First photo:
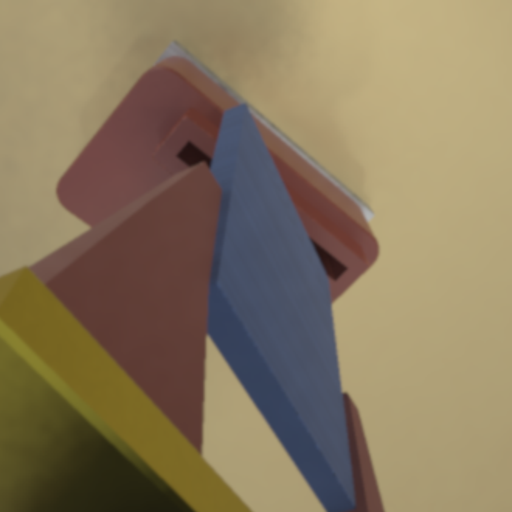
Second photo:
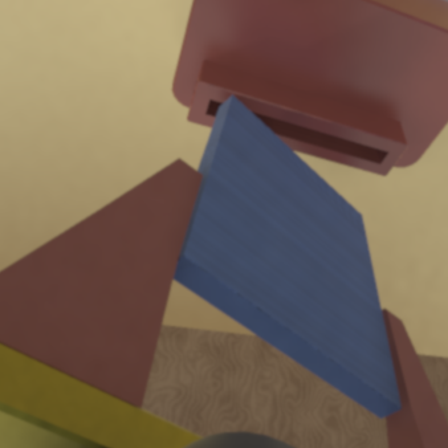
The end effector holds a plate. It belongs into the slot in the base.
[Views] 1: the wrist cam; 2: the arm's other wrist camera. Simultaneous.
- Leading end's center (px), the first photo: (281, 203)
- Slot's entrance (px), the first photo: (266, 214)
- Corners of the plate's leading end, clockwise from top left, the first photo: (224, 110), (245, 102), (328, 279), (310, 284)
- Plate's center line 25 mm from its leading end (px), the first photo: (281, 254)
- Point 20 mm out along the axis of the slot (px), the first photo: (267, 242)
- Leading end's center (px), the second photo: (295, 164)
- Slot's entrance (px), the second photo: (301, 134)
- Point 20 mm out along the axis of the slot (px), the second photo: (302, 173)
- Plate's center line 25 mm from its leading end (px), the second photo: (296, 208)
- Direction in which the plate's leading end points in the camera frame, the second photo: [0.00, -0.51, 0.86]
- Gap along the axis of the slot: 7 mm
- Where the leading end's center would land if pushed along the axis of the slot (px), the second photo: (295, 151)
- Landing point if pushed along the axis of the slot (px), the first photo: (280, 194)
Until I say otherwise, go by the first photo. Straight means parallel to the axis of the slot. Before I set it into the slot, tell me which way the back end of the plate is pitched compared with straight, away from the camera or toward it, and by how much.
Away from the camera by 10°
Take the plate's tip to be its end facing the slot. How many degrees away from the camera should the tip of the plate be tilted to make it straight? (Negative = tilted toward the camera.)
10°
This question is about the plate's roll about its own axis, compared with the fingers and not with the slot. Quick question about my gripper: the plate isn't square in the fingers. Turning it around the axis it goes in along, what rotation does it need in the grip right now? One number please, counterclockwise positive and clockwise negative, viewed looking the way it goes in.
3°
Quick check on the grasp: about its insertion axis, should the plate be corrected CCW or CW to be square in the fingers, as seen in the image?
CCW
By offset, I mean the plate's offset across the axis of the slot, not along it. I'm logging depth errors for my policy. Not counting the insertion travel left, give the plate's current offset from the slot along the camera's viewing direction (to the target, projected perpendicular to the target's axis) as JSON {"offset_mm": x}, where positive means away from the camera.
{"offset_mm": -6}
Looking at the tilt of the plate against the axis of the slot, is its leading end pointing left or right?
Right
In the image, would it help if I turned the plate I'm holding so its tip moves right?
No
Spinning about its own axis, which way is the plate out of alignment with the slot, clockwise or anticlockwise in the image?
It's out clockwise.
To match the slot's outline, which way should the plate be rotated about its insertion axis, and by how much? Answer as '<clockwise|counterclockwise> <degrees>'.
counterclockwise 26
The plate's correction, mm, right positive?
-5 mm
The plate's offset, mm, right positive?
5 mm
